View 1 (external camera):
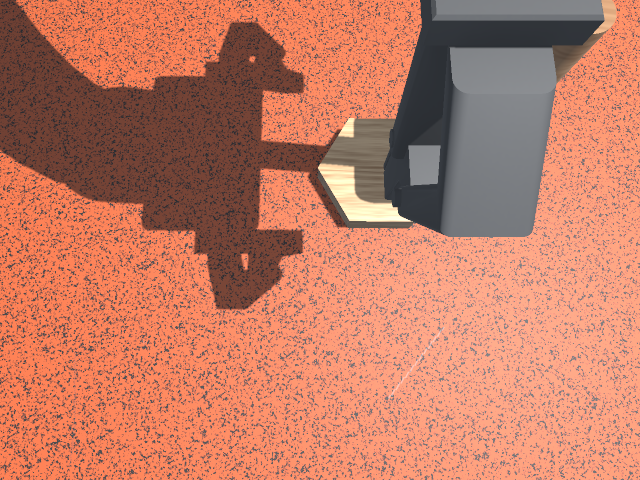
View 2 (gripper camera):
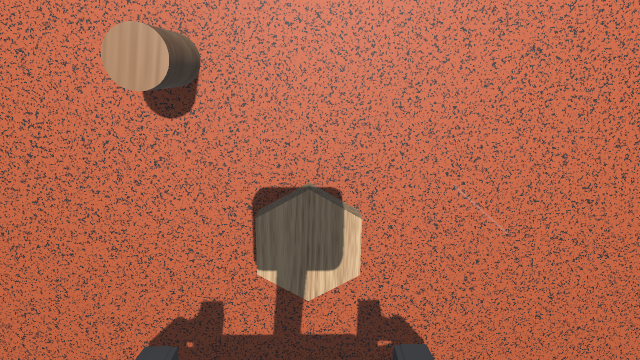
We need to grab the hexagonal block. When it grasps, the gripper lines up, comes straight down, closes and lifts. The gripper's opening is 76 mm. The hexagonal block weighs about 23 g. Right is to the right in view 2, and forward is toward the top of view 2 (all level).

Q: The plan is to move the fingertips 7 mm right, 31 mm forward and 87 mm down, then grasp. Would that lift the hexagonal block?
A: No.

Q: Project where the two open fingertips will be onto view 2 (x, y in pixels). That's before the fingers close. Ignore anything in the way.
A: [239, 200] and [378, 199]
